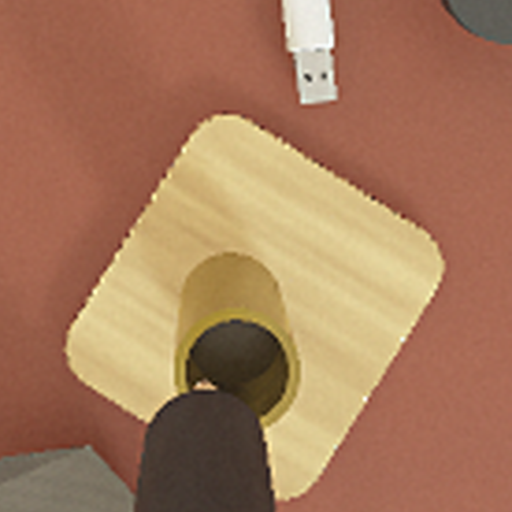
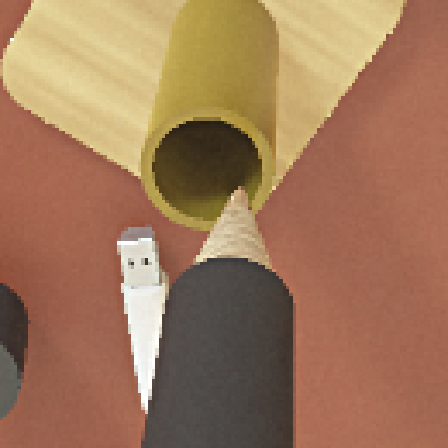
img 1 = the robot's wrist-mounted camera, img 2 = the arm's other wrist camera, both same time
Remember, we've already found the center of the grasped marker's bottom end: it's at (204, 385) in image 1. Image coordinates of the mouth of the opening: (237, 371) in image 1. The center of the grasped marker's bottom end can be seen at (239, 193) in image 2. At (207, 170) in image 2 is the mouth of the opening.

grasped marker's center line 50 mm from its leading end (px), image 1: (204, 471)
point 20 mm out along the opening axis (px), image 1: (239, 399)
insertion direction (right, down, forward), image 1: [0.00, 0.00, 1.00]
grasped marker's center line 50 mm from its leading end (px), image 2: (226, 352)
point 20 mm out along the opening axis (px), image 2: (200, 222)
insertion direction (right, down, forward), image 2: [0.02, -0.53, 0.85]
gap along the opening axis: 9.4 mm
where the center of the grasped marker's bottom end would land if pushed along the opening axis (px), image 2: (241, 169)
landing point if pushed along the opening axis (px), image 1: (204, 373)
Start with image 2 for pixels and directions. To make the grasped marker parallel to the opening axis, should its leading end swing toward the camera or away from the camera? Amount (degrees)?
0 deg
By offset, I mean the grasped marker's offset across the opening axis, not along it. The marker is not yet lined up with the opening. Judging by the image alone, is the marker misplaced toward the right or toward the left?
Toward the right
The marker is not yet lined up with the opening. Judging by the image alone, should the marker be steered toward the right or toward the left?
Toward the left
